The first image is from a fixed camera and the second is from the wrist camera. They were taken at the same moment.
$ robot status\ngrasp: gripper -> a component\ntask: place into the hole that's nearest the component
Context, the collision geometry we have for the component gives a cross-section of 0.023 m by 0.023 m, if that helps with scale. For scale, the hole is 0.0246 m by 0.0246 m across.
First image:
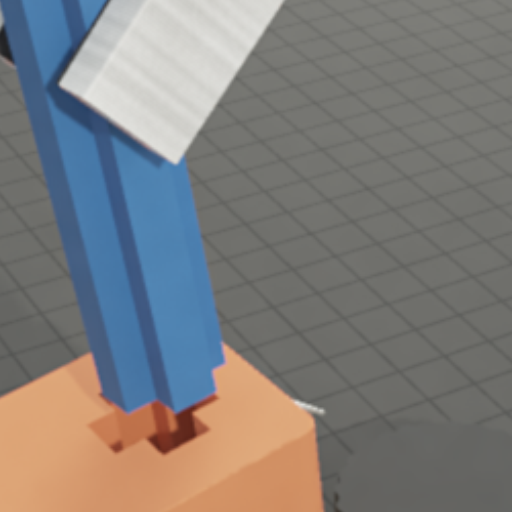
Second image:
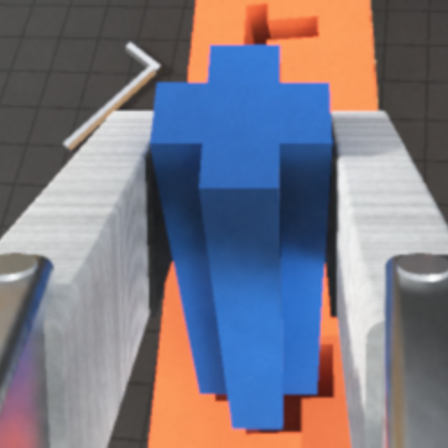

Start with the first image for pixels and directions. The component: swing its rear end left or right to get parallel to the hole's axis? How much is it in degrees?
2° right

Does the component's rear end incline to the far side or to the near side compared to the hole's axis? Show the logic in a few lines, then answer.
If it were straight, the component would be seen about 51° from end-on
It's seen about 58° from end-on
Its rear end leans 58 - 51 = 7° to the far side, so its tip points to the near side
Answer: Far side

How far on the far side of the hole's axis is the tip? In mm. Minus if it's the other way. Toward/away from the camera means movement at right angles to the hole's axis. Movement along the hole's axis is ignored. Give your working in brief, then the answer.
The first image: tip at [164, 379], hole at [153, 411]
The second image: tip at [258, 369], hole at [274, 372]
Let g be the gap along the axis, d the offset away from the first image's camera, and s the offset to the right in the first image
s ≈ 3.3 mm
In the first image it looks 5.8 mm out along the axis: 0.77 g + 0.64 d = 5.8
In the second image it looks 1.5 mm out along the axis: 0.4 g - 0.64 d - 0.65 s = 1.5
Solving: g = 8.1 mm, d = -0.6 mm
Answer: -0.6

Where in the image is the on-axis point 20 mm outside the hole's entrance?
[137, 332]

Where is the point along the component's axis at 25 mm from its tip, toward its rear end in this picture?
[138, 268]

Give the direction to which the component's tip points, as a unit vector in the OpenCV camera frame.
[0.14, 0.78, 0.61]

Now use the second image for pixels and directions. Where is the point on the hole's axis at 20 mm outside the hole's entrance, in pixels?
[261, 330]

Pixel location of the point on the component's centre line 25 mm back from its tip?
[255, 315]

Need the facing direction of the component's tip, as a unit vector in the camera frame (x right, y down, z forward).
[0.00, 0.66, 0.75]

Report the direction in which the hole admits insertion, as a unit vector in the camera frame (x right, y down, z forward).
[0.12, 0.67, 0.73]

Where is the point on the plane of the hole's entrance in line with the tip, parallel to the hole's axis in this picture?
[264, 385]

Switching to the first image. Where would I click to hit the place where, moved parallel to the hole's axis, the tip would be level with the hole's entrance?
[170, 410]
